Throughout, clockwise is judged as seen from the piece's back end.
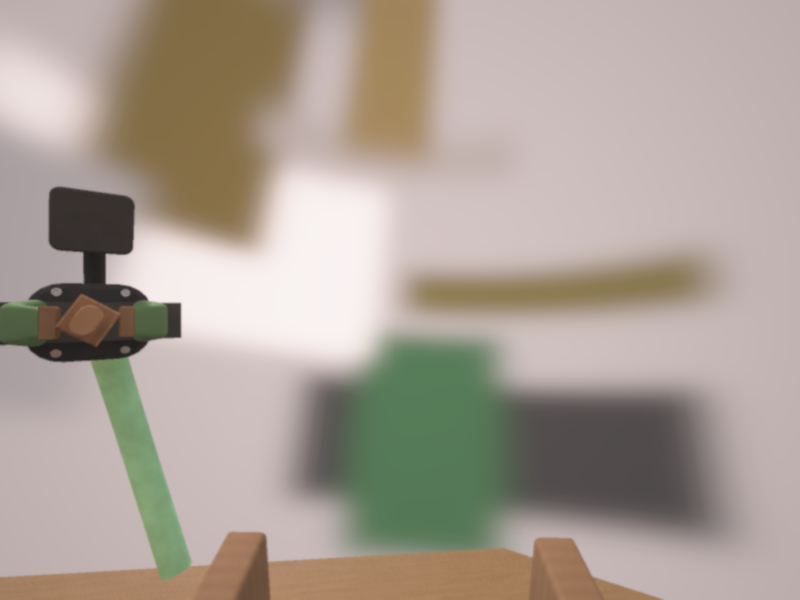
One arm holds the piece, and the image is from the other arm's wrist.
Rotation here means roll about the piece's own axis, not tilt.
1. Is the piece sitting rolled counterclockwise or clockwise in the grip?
counterclockwise

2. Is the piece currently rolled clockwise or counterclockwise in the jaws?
counterclockwise
